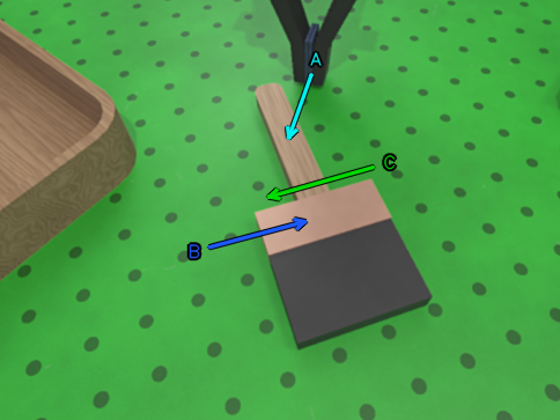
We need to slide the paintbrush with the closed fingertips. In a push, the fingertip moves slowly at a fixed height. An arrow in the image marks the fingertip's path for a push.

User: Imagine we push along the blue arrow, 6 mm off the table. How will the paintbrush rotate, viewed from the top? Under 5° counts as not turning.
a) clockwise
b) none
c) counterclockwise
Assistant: b

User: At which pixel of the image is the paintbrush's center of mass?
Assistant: (319, 215)

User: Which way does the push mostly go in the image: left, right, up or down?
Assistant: right

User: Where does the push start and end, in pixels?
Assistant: From (209, 247) to (304, 221)
